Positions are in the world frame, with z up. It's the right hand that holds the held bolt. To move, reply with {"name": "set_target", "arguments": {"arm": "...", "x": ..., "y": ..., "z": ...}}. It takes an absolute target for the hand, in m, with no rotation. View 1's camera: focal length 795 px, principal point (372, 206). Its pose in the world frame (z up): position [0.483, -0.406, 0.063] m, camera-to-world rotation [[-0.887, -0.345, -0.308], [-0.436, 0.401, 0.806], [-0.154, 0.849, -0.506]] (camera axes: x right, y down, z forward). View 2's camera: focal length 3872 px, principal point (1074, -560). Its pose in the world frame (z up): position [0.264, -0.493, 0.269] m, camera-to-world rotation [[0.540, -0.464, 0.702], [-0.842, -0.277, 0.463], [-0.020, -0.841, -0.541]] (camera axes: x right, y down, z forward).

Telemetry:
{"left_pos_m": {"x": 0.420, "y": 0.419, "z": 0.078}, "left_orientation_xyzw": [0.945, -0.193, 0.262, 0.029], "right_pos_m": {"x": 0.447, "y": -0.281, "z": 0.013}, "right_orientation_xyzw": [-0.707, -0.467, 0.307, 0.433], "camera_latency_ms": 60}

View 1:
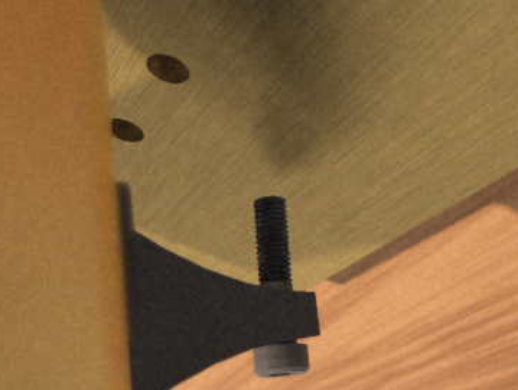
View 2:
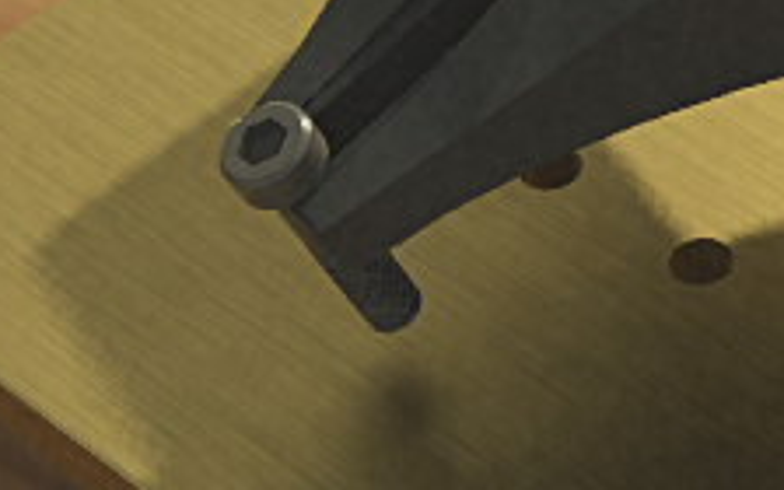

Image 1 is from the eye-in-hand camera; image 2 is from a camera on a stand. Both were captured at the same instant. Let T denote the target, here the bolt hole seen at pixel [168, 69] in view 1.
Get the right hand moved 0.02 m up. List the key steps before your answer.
Now at {"x": 0.447, "y": -0.281, "z": 0.013}
Move by {"x": 0.000, "y": 0.000, "z": 0.020}
x: 0.447 + 0.000 = 0.447
y: -0.281 + 0.000 = -0.281
z: 0.013 + 0.020 = 0.033
Answer: {"name": "set_target", "arguments": {"arm": "right", "x": 0.447, "y": -0.281, "z": 0.033}}
